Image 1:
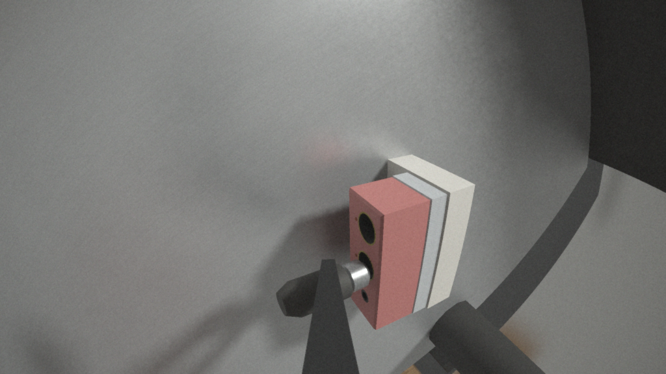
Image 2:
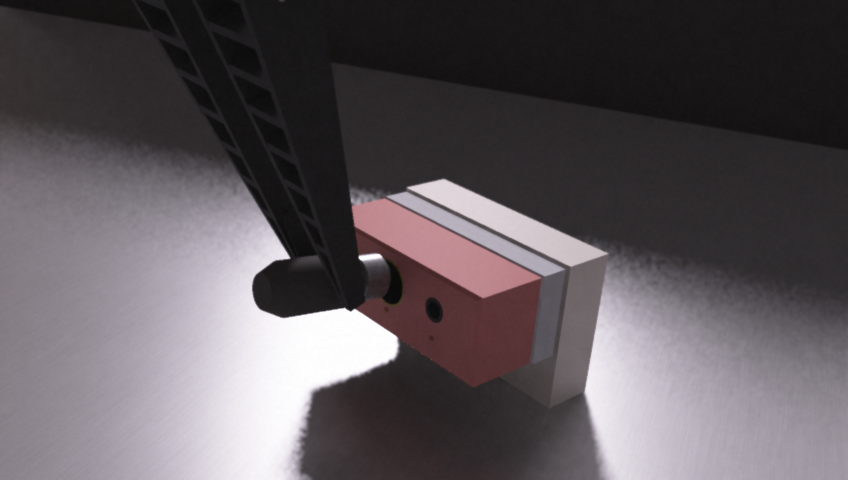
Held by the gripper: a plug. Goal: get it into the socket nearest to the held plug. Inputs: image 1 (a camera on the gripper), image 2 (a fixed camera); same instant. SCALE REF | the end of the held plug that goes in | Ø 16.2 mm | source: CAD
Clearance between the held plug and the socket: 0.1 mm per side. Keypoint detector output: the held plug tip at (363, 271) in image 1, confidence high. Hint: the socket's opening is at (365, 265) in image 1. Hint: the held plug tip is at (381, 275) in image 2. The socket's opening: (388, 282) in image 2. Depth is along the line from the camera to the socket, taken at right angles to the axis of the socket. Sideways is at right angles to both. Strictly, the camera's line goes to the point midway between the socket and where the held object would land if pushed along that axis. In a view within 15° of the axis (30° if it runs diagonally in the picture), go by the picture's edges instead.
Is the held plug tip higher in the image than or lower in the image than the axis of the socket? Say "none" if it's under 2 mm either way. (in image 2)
Higher
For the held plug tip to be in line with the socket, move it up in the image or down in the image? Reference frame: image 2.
Down
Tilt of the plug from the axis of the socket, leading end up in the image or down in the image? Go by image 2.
Down
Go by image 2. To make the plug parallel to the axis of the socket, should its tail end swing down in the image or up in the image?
Down
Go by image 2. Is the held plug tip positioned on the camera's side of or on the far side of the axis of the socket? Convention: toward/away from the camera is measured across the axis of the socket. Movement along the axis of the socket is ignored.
Camera's side
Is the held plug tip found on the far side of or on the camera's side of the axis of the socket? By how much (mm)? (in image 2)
Camera's side, 2.1 mm
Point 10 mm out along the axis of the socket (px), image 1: (349, 271)
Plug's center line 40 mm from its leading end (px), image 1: (297, 298)
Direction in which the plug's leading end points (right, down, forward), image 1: [0.86, -0.21, 0.47]
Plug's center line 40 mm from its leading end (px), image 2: (284, 288)
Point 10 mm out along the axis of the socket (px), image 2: (366, 289)
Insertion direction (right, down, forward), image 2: [0.75, -0.21, 0.62]
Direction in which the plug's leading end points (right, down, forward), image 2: [0.77, -0.09, 0.63]
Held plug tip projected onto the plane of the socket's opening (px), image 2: (388, 272)
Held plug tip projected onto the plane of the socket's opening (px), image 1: (369, 269)
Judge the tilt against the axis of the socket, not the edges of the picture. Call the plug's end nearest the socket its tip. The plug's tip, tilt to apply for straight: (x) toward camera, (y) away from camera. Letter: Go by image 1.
x
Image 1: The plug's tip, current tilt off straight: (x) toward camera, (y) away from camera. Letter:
y
